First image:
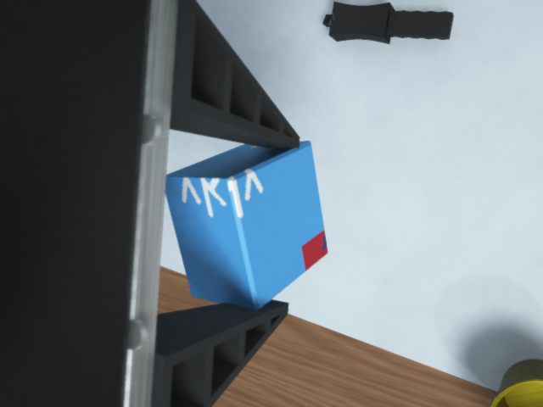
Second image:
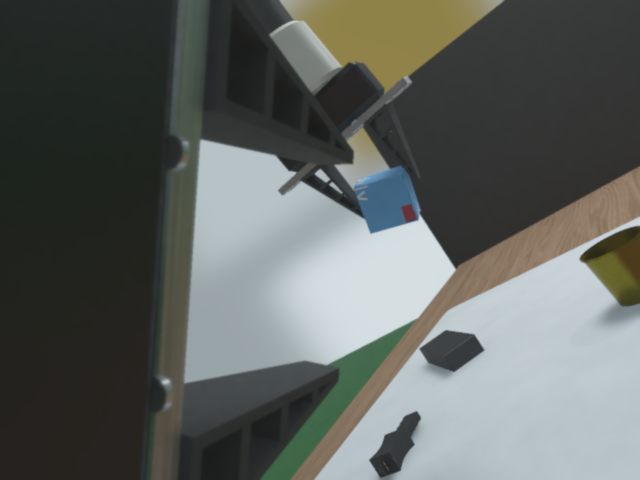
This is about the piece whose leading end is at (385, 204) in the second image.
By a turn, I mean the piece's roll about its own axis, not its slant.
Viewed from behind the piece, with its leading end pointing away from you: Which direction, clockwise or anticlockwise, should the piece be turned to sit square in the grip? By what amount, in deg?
clockwise, 22°
